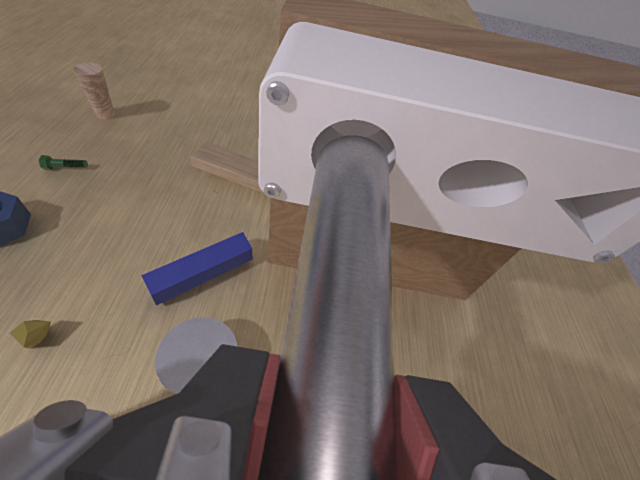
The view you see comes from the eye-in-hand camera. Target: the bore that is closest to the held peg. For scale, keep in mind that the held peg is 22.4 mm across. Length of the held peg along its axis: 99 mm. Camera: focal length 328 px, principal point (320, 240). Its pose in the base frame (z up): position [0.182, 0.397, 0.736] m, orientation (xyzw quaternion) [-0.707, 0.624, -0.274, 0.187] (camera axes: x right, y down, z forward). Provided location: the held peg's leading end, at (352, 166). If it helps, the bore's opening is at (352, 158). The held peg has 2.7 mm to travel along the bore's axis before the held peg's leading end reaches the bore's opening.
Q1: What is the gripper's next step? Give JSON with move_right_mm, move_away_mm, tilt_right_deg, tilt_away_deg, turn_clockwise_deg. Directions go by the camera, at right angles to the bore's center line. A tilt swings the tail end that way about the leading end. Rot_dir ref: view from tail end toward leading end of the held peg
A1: {"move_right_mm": -0.1, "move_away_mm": -1.1, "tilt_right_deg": -1, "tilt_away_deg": 0, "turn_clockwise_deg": 0}
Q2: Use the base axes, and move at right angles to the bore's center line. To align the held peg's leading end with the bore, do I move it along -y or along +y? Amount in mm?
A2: 0.2 mm +y
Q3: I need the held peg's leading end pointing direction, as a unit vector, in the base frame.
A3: [1.00, -0.04, 0.00]
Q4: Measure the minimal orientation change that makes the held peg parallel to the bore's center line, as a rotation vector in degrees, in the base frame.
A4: [0, 0, -1]
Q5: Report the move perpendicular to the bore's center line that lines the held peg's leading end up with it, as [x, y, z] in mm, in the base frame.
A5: [0.0, 0.2, 1.0]
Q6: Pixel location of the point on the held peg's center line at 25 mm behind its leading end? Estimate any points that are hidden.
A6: (347, 225)
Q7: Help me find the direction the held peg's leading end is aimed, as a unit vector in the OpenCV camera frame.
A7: [0.11, -0.78, 0.62]
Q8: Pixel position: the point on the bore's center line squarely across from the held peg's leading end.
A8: (352, 163)
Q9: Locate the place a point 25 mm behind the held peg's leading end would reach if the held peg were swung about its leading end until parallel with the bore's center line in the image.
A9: (346, 225)
